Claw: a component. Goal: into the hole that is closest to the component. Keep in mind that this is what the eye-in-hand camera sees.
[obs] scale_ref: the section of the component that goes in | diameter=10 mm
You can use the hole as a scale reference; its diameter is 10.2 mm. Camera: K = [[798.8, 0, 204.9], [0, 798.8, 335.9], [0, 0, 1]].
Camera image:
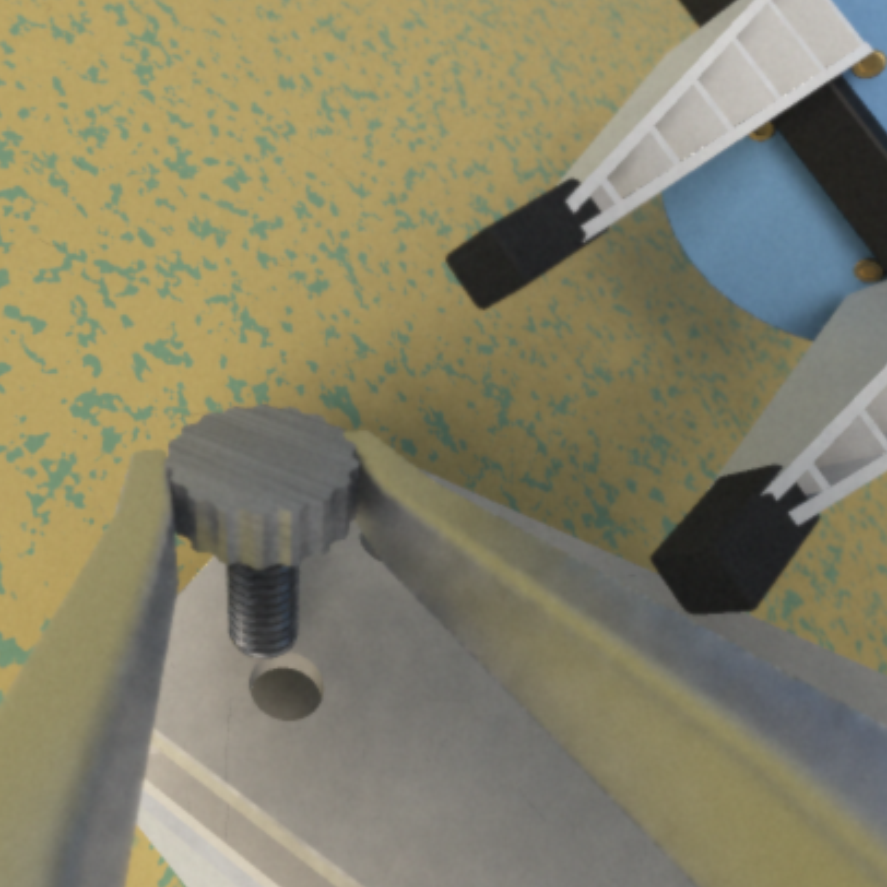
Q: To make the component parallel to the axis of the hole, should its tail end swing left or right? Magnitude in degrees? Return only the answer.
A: 2° right
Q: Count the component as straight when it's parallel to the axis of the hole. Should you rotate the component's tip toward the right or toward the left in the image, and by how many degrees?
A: Toward the left, 2°
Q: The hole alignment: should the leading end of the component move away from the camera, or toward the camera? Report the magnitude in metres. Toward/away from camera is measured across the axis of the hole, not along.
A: 0.0054 m toward
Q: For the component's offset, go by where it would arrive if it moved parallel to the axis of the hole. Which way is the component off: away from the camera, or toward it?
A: away
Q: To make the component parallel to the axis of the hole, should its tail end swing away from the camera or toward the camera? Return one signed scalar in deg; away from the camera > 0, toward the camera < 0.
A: -9
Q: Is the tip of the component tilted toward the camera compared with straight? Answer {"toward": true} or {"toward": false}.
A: {"toward": true}
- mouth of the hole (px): x=286, y=685
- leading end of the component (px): x=263, y=633
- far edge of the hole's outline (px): x=287, y=651
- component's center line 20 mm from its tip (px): x=261, y=518
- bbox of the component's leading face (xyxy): [229, 608, 297, 660]
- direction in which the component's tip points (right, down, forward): [0.04, 0.90, 0.43]
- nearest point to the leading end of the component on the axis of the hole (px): x=287, y=669
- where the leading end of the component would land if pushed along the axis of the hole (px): x=263, y=648
